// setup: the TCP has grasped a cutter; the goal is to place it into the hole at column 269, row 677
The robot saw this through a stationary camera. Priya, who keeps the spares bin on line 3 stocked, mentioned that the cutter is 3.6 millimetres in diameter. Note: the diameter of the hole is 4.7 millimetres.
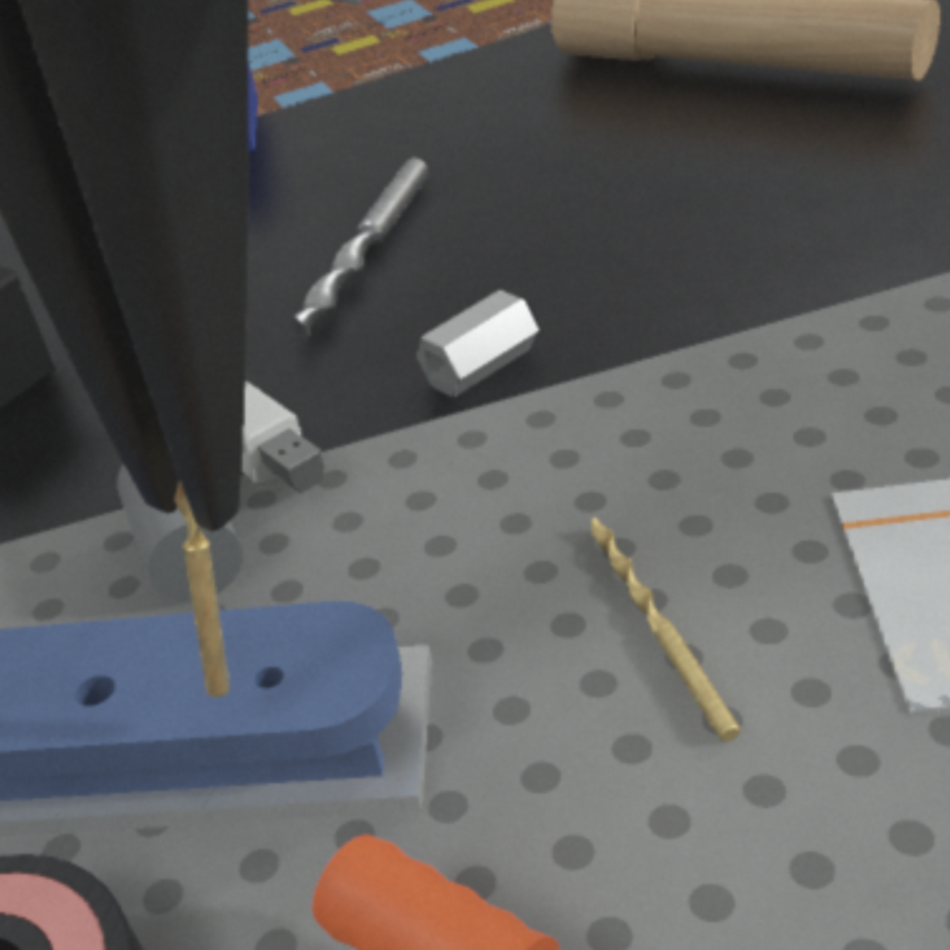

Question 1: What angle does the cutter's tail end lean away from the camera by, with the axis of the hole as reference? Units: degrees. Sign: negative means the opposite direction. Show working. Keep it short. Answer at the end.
If it were straight, the cutter would be seen about 47° from end-on
It's seen about 55° from end-on
Its tail end leans 55 - 47 = 8° farther from the camera, so its lower end points closer to the camera
So: 8
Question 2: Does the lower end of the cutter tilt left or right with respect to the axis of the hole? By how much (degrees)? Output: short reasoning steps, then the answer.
Lower end at (218, 691)
20 mm back along its center line: (200, 575)
If it were straight, that would be at (180, 593)
The difference has a component of 24.6 px right
At about 7.27 px/mm, that's 24.6 / 7.27 = 3.4 mm
Its tail end leans asin(3.4 / 20) = 10° that way, so its lower end points left
So: left, 10°
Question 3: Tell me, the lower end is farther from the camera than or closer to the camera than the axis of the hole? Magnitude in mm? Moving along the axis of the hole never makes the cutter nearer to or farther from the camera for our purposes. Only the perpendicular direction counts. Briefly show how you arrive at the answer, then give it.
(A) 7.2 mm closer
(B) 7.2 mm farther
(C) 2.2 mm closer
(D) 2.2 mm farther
Lower end at (218, 691), hole at (269, 677)
Gap along the axis ≈ 7.7 mm
Pushed straight in, it lands at (231, 726)
Its miss has a component of 32.4 px closer to the camera
Scale that way ≈ 4.51 px/mm
Offset = 32.4 / 4.51 = 7.2 mm
So: A
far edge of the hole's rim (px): (265, 667)
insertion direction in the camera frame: [0.16, 0.74, 0.65]
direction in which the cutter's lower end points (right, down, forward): [0.04, 0.86, 0.51]
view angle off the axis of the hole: 47°
